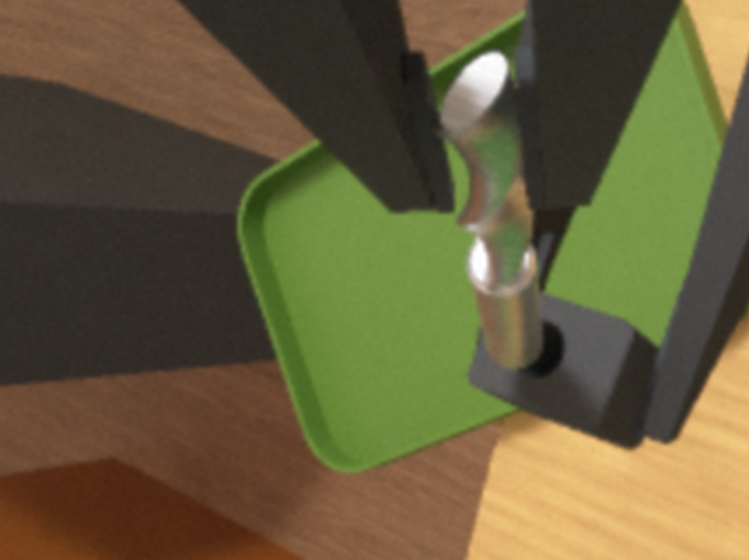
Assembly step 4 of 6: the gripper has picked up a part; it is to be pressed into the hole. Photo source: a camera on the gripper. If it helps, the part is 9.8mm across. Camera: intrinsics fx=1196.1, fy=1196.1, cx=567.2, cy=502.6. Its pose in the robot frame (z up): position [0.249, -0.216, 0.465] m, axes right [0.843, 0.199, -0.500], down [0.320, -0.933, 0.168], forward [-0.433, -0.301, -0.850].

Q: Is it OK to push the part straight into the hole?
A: No. Swing the part's tail end 21 deg left, pivoting on its leading end. Move the part 0.6 mm right and 1.0 mm toward the top of the picture. Then slide it straight in.
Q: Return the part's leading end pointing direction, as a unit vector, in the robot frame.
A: [-0.37, -0.45, -0.81]
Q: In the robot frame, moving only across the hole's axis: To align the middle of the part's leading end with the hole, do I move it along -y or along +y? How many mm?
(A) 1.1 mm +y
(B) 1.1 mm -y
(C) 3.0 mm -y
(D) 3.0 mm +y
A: A
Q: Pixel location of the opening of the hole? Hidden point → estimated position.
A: [538, 349]
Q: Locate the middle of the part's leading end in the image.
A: [514, 342]
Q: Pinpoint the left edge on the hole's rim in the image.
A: [510, 351]
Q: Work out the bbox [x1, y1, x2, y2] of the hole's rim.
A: [510, 320, 565, 378]
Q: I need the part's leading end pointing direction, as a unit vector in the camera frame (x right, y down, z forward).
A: [0.01, 0.17, 0.99]
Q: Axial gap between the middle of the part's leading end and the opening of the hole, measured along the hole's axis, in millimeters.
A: 8.8 mm
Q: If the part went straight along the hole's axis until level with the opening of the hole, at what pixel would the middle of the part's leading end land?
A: [534, 355]
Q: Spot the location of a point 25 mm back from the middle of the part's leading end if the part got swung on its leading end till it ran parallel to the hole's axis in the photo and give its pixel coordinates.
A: [447, 301]
